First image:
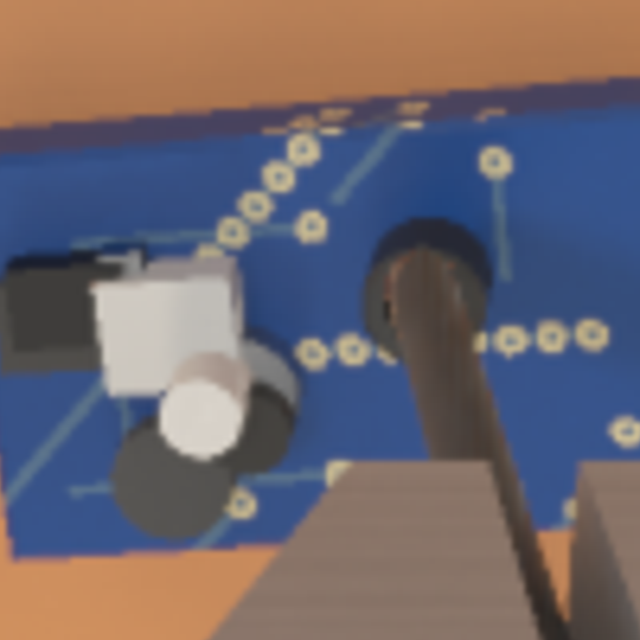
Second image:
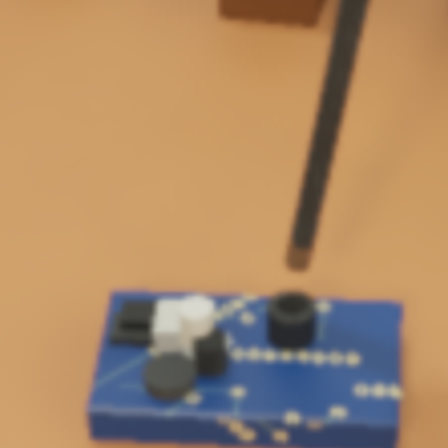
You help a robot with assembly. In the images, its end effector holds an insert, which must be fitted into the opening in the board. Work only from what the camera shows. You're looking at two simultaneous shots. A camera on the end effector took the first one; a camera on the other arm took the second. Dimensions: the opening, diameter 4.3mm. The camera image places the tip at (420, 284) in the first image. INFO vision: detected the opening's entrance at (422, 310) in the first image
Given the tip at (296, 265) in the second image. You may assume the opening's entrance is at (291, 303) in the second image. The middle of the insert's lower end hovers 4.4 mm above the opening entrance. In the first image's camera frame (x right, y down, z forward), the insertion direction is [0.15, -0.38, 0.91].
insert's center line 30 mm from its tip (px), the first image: (469, 455)
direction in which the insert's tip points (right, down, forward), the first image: [0.00, -0.31, 0.95]
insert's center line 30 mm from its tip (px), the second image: (339, 69)
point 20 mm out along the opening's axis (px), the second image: (293, 185)
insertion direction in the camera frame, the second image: [0.02, 0.62, 0.79]
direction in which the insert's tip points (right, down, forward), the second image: [-0.14, 0.64, 0.75]
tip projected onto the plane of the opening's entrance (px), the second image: (296, 289)
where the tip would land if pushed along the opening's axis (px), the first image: (426, 258)
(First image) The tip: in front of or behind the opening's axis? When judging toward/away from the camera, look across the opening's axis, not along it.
in front
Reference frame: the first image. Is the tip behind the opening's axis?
no
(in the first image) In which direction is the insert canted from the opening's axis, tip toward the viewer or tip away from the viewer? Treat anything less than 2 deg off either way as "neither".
away
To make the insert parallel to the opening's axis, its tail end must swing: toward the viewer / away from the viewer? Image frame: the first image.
away
